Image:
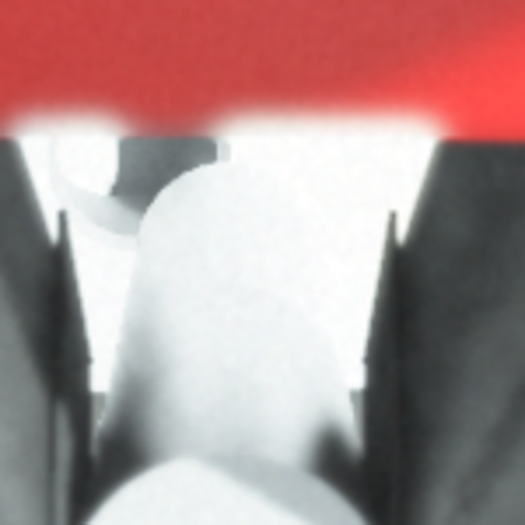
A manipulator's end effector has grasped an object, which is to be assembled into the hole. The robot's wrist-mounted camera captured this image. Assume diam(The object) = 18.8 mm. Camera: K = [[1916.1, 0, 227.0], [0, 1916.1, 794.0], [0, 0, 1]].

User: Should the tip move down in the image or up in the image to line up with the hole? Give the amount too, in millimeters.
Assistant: down, 1 mm
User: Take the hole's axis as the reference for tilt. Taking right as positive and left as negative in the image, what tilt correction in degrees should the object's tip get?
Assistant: -11°
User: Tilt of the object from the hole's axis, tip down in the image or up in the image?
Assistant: down
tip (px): [227, 257]
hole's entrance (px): [139, 159]
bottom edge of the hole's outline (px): [141, 240]
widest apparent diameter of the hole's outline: 166 px
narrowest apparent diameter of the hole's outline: 158 px
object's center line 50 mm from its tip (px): [227, 391]
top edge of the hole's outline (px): [137, 74]
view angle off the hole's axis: 15°
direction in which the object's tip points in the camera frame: [0.00, -0.46, 0.89]
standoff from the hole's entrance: 47 mm
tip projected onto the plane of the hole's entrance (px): [158, 153]
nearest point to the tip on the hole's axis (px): [205, 264]
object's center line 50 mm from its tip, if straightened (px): [340, 427]
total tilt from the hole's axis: 11°
